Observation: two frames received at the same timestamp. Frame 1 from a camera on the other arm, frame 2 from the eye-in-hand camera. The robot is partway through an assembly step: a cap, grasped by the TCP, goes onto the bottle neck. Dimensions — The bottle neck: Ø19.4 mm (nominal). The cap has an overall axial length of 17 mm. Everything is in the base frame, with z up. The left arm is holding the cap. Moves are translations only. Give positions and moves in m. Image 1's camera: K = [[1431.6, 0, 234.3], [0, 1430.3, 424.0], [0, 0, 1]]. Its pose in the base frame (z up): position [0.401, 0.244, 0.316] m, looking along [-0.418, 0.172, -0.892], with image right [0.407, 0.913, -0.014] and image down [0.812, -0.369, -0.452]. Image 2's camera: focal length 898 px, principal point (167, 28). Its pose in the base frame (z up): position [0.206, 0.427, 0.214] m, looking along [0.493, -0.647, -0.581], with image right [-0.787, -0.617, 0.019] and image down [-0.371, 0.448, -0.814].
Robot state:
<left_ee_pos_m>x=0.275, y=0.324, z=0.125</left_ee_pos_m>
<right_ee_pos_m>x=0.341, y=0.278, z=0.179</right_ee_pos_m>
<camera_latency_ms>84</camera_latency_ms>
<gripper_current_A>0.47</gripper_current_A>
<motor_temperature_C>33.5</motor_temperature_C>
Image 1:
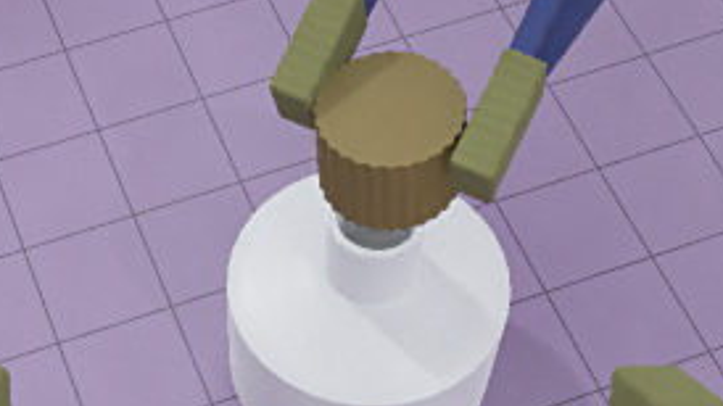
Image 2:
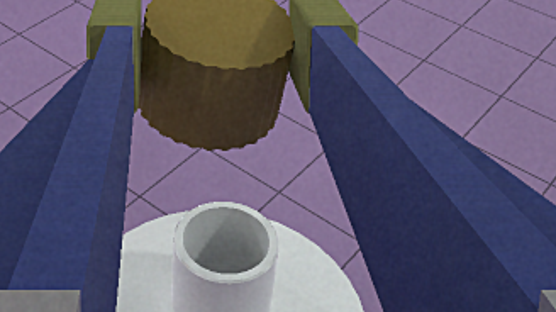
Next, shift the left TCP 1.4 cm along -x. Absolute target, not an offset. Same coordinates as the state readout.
x=0.261, y=0.324, z=0.125
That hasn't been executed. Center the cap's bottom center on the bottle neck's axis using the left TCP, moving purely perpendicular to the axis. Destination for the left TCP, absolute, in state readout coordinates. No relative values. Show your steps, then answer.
Now at x=0.275, y=0.324, z=0.125
Move by x=-0.009, y=0.004, z=0.000
x: 0.275 - 0.009 = 0.266
y: 0.324 + 0.004 = 0.328
z: 0.125 + 0.000 = 0.125
Final answer: x=0.266, y=0.328, z=0.125
